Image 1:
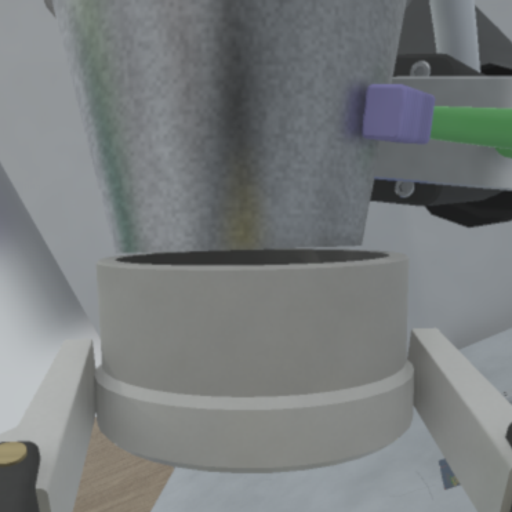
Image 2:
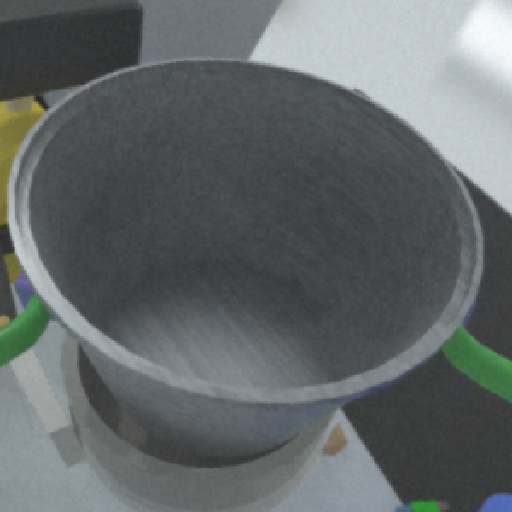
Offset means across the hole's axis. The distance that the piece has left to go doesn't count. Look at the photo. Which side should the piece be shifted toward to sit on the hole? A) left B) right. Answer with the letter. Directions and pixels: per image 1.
B
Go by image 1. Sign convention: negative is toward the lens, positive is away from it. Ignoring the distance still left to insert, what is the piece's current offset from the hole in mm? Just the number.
1.6
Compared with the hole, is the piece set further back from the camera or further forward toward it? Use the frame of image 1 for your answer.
Further back
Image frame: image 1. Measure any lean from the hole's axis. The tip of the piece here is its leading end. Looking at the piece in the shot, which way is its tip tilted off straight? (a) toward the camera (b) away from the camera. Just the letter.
a
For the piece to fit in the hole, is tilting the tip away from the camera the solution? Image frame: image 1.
Yes
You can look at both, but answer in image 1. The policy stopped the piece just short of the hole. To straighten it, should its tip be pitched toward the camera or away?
Its tip should be pitched away from the camera.
